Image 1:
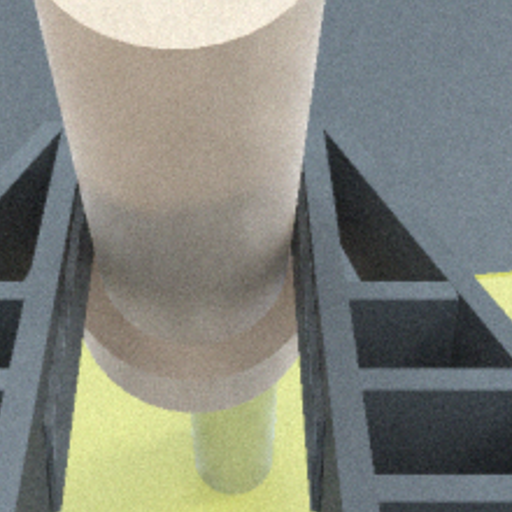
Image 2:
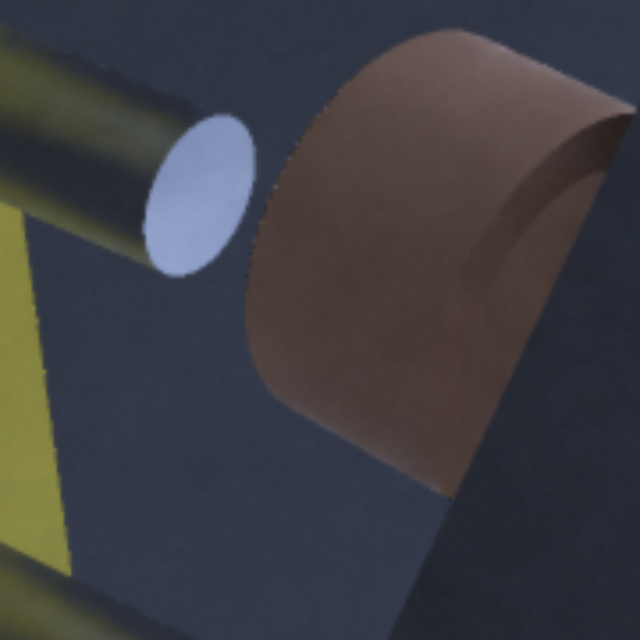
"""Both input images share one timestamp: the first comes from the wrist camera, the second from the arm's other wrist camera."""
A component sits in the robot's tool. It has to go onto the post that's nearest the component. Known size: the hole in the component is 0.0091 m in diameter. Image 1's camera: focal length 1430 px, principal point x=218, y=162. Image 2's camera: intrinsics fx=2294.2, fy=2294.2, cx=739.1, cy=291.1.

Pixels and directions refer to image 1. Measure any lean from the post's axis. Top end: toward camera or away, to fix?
away

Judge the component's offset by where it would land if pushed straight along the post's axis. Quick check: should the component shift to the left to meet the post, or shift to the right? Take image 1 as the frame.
It should shift to the right.

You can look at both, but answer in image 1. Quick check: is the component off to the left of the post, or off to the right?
It's off to the left.
